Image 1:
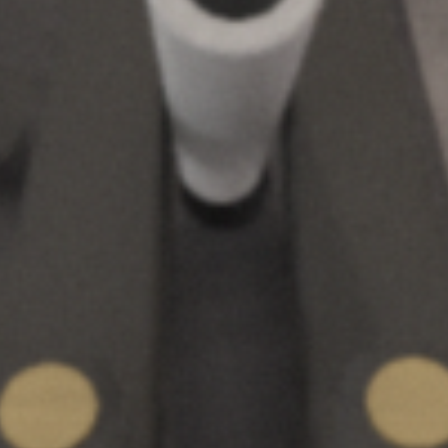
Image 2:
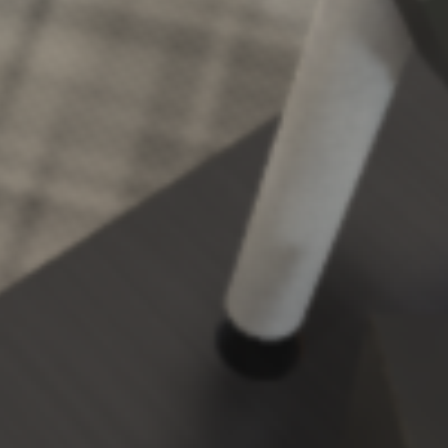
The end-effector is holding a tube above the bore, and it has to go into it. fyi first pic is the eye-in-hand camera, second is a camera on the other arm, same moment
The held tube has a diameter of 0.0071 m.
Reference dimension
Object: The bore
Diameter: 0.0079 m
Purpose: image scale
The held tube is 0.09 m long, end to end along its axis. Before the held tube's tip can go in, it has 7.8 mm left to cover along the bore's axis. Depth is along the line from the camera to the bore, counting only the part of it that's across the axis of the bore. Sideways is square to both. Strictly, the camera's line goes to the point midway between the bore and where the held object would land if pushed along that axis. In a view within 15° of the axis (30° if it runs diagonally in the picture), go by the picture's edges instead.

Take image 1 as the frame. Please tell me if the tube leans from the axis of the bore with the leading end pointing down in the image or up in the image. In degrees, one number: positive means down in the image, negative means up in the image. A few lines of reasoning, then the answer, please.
Leading end at (221, 160)
50 mm back along its center line: (226, 89)
If it were straight, that would be at (216, 46)
The difference has a component of 42.9 px down in the image
At about 16.5 px/mm, that's 42.9 / 16.5 = 2.6 mm
Its back end leans asin(2.6 / 50) = 3° that way, so its leading end points up in the image
Answer: -3
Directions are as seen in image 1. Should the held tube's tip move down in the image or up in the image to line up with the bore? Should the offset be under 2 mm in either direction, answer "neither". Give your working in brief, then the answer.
Leading end at (221, 160), bore at (224, 183)
Gap along the axis ≈ 7.8 mm
Pushed straight in, it lands at (221, 171)
Its miss has a component of 11.6 px up in the image
Scale that way ≈ 11.0 px/mm
Offset = 11.6 / 11.0 = 1.1 mm
Answer: neither
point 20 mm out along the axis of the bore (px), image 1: (223, 152)
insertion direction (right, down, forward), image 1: [0.01, 0.30, 0.95]
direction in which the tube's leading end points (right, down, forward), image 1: [0.00, 0.25, 0.97]
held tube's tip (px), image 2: (264, 305)
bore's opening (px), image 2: (259, 342)
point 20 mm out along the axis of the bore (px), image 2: (296, 223)
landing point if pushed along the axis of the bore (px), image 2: (251, 348)
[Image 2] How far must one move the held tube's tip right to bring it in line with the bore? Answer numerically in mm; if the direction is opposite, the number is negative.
0.5
